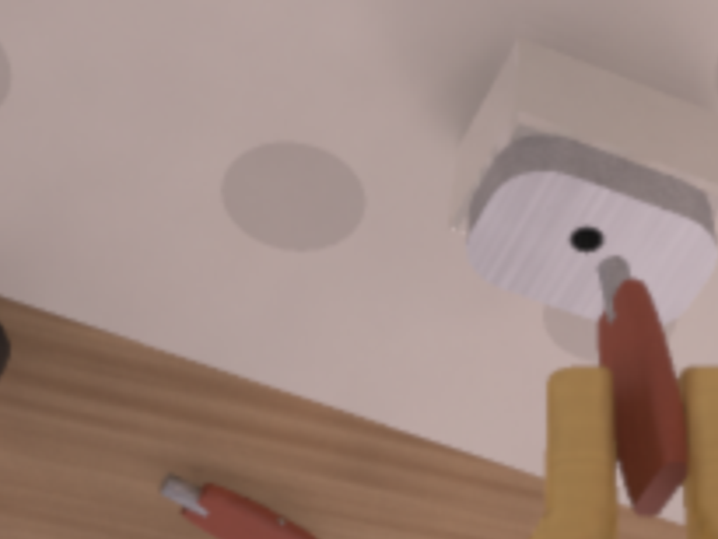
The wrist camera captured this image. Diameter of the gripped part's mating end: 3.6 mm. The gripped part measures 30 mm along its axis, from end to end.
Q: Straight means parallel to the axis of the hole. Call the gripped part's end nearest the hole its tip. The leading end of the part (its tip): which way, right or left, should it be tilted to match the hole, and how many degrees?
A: Right, 7°

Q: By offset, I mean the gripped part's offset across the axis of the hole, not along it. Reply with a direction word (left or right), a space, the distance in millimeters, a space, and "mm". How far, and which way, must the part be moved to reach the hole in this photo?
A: left 3.0 mm

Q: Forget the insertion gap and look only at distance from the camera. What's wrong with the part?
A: Too close to the camera.

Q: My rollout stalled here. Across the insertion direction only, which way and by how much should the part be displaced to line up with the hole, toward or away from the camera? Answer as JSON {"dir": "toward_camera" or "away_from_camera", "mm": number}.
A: {"dir": "away_from_camera", "mm": 7.2}

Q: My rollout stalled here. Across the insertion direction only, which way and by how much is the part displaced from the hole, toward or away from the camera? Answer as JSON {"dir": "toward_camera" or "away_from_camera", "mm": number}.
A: {"dir": "toward_camera", "mm": 7.2}
